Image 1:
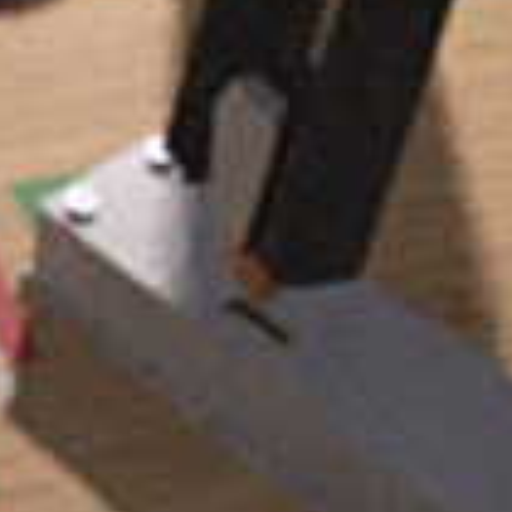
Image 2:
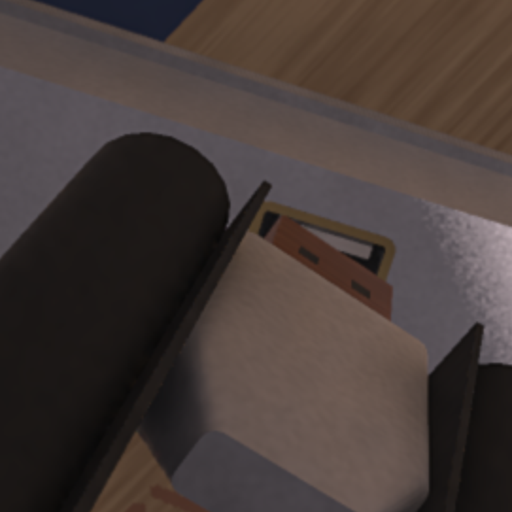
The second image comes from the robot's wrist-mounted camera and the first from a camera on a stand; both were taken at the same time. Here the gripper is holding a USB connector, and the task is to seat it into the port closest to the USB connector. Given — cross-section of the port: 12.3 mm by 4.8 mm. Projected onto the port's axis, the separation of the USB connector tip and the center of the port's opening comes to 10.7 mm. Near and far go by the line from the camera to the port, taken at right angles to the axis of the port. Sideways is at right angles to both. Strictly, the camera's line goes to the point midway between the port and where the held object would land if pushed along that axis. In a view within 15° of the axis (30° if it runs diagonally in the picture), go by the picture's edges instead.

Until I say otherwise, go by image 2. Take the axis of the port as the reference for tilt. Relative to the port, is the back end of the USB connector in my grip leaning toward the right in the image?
Yes
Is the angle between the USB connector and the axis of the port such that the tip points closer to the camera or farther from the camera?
Farther
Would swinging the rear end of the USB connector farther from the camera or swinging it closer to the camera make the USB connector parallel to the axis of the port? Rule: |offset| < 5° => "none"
none
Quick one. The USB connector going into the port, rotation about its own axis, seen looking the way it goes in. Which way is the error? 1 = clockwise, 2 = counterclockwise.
1
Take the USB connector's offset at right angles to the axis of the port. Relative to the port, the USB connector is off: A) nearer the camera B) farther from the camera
A
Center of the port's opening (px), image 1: (257, 323)
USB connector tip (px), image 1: (249, 279)
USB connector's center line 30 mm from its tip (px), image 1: (260, 141)
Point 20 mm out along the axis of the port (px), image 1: (274, 234)
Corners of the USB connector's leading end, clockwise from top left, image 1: (219, 261), (242, 253), (279, 298), (256, 306)
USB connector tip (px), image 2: (324, 269)
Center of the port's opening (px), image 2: (319, 250)
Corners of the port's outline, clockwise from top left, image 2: (265, 209), (386, 246), (372, 289), (251, 253)
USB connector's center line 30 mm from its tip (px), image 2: (288, 430)
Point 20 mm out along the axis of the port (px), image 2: (282, 340)
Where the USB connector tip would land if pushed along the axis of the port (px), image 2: (340, 227)
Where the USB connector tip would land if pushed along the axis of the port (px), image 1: (240, 327)
